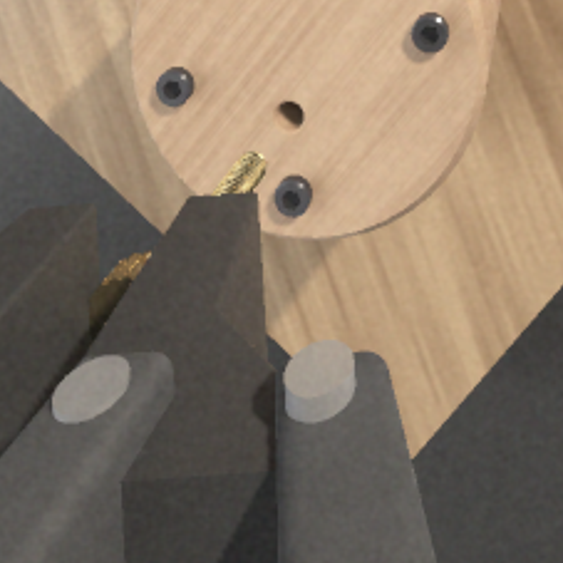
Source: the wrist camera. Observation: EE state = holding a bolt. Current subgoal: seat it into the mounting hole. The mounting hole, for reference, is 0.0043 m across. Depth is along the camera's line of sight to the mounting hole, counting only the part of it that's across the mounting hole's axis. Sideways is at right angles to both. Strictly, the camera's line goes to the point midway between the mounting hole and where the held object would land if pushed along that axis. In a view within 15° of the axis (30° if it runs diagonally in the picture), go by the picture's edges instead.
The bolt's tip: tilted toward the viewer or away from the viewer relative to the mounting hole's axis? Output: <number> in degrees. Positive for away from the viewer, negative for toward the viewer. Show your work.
If it were straight, the bolt would be seen about 36° from end-on
It's seen about 40° from end-on
Its rear end leans 40 - 36 = 4° away from the viewer, so its tip points toward the viewer
So: -4
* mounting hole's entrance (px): (289, 117)
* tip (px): (253, 164)
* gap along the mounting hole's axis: 12.8 mm
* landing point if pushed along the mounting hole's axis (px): (288, 113)
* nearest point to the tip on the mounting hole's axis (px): (254, 169)
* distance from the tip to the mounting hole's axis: 0.5 mm
